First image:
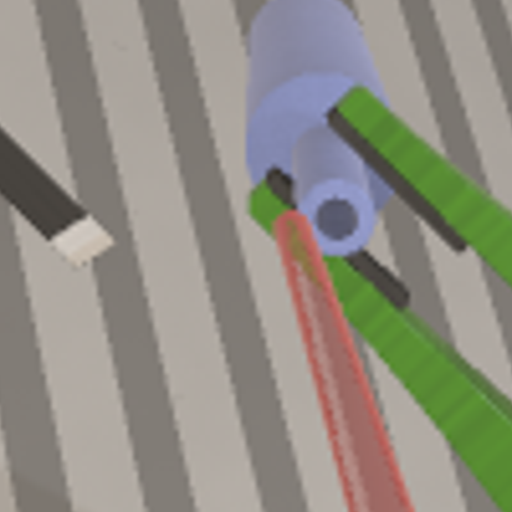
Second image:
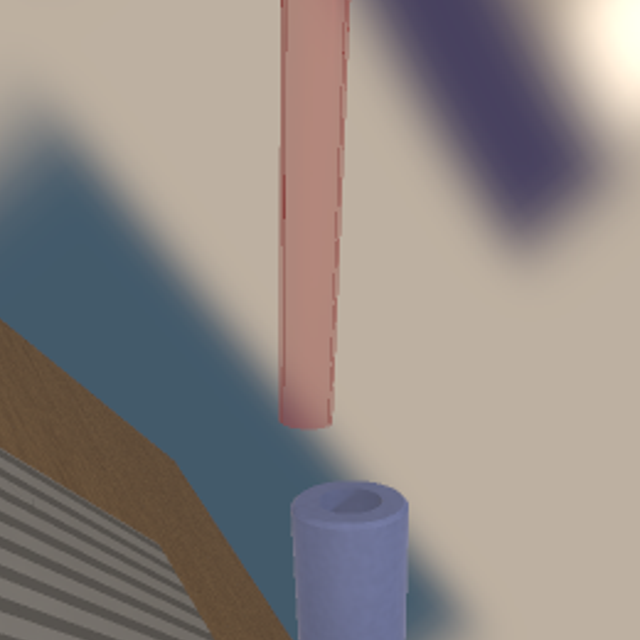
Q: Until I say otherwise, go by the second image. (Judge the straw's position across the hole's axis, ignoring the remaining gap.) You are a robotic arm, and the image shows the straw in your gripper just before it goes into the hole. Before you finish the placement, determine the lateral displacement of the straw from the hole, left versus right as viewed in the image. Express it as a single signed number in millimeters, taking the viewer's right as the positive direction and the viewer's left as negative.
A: -3.5 mm
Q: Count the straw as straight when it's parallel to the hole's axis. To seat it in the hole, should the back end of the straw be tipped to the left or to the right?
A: left
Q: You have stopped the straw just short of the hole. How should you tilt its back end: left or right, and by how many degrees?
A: Left, 4°
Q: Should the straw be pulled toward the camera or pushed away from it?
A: pulled
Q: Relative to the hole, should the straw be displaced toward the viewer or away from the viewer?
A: Toward the viewer
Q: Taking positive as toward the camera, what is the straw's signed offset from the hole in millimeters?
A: -4.5 mm
